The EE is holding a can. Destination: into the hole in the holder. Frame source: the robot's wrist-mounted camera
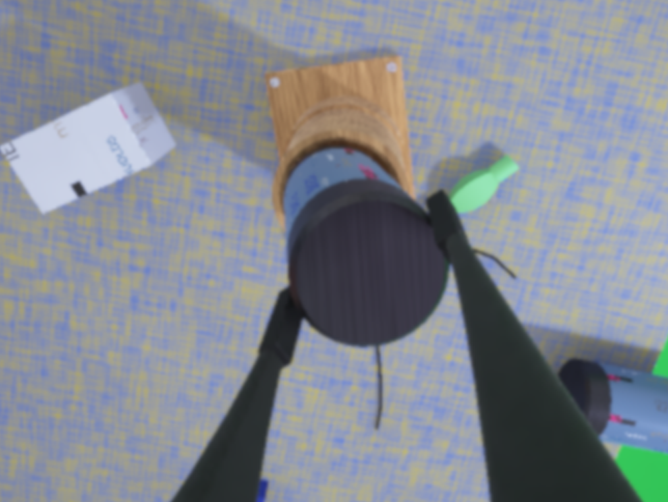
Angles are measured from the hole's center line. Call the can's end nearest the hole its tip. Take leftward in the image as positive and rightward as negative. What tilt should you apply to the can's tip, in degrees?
-8°

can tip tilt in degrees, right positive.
-8

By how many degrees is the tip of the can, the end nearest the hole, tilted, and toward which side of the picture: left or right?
8° to the left

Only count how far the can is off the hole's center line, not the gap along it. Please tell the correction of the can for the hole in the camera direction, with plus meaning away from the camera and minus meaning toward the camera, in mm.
+3 mm

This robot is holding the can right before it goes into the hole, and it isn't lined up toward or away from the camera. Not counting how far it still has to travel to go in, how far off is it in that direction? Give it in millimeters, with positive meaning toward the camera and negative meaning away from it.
+3 mm

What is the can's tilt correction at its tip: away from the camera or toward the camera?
The tip needs 8° toward the camera.

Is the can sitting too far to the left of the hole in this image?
Yes
